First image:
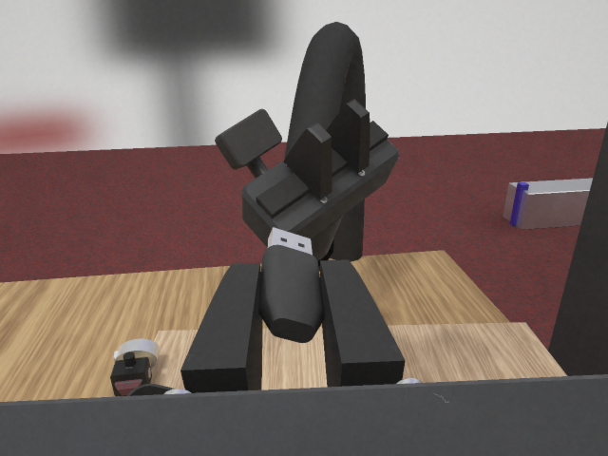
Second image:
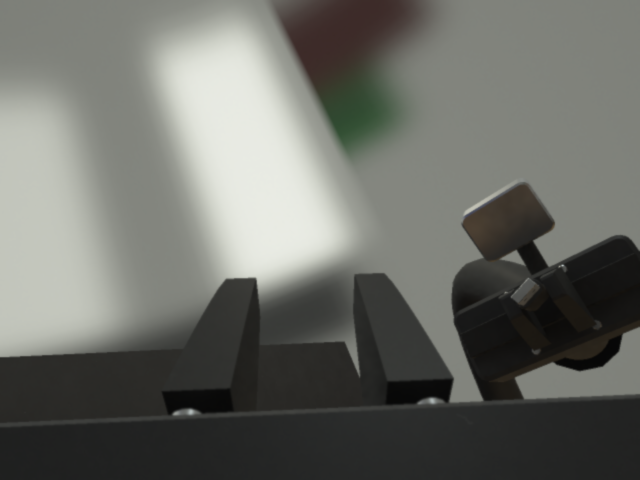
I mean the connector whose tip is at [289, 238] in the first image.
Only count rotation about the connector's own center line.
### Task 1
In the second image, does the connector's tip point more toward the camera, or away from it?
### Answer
toward
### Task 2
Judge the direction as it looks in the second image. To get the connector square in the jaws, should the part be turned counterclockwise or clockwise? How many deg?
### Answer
clockwise, 22 degrees
